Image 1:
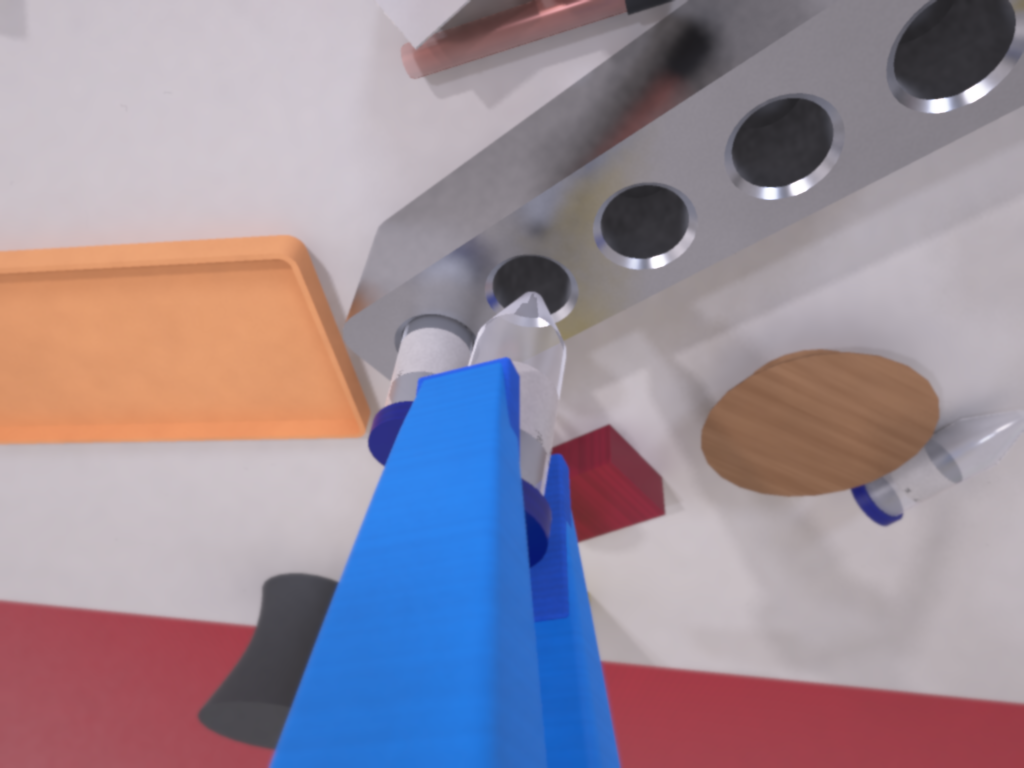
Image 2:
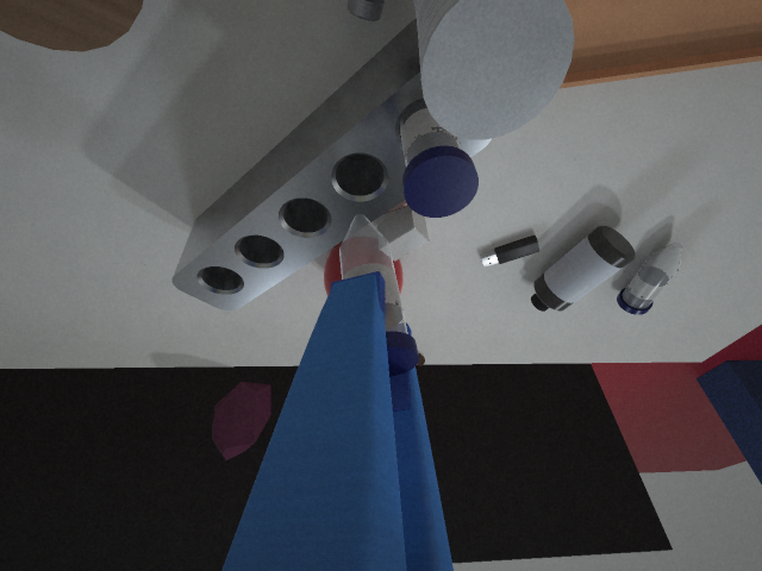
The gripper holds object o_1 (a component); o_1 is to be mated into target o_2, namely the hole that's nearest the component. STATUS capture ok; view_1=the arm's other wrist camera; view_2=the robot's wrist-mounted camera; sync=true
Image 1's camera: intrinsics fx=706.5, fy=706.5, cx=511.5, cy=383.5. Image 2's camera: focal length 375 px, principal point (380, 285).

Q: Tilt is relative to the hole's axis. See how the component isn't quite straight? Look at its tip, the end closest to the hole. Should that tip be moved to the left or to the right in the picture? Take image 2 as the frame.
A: Right

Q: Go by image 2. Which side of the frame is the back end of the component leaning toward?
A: Right

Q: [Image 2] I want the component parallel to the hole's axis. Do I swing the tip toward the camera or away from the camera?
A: away

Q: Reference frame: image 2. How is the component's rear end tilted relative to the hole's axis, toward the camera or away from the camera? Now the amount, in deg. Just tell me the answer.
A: 3.0° away

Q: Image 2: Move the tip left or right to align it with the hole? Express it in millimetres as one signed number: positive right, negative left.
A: 0.5

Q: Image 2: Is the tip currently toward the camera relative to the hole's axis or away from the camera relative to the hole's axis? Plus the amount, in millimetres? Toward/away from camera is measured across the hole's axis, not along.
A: 10.7 mm away

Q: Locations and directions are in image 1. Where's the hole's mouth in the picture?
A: (531, 292)

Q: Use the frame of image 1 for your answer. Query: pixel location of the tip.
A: (532, 300)

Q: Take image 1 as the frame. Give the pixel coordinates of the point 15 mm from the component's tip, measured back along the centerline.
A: (523, 336)

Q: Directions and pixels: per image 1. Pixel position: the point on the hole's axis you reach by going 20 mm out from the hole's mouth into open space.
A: (527, 339)

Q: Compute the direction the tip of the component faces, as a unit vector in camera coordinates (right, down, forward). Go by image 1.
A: [0.16, -0.68, 0.71]

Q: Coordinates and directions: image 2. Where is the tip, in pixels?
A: (359, 218)

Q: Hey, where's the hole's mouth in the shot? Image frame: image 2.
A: (359, 178)

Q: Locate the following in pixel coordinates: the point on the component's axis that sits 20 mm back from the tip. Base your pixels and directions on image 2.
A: (364, 250)

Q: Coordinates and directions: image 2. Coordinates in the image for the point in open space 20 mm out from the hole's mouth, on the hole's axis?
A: (360, 205)

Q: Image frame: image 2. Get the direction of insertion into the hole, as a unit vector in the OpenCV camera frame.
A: [-0.05, -0.78, 0.63]

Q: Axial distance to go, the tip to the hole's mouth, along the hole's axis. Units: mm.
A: 16.2 mm

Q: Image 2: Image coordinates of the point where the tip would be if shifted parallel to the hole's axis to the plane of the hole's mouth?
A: (359, 196)

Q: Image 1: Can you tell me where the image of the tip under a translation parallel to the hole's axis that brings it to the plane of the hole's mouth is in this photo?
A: (535, 263)

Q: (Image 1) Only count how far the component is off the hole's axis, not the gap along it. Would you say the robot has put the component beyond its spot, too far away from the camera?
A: No

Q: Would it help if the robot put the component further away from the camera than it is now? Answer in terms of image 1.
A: Yes

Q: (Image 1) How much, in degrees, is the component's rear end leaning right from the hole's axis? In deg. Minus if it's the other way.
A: -5.3

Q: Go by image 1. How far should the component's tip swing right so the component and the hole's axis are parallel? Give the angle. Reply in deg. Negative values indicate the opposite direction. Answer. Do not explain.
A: -5.3
